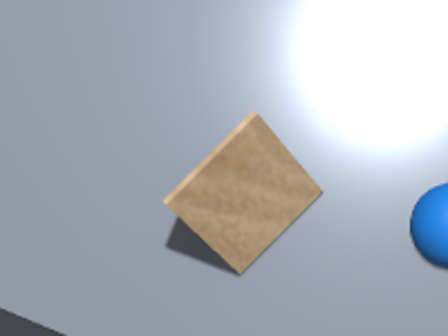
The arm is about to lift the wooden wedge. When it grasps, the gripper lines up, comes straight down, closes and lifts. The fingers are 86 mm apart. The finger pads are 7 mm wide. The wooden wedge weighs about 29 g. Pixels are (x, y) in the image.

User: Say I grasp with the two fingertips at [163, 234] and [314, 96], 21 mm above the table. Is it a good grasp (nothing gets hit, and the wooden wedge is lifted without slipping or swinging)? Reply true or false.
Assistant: true
